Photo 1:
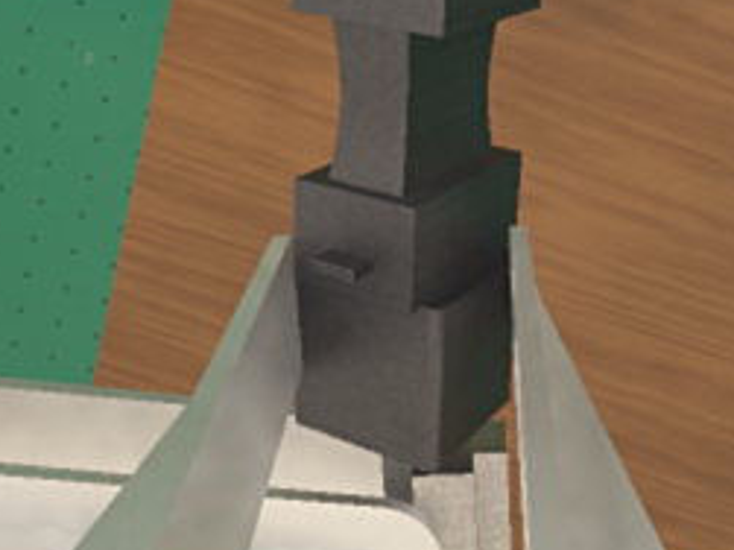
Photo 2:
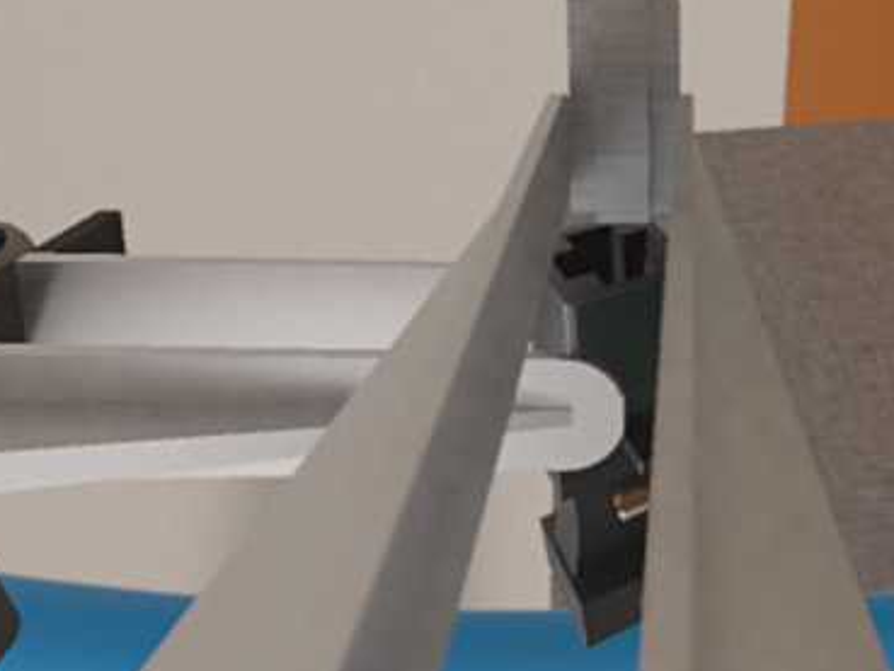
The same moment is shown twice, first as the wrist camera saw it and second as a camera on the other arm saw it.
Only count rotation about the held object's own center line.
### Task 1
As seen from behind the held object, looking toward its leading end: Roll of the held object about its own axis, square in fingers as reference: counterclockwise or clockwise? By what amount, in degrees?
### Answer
29° clockwise

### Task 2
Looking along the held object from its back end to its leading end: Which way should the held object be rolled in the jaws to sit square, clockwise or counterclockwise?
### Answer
Counterclockwise

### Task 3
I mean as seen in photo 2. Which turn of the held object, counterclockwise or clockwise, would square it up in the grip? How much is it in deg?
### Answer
29° clockwise

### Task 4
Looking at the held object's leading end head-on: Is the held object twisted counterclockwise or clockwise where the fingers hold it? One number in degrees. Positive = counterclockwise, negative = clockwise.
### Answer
29
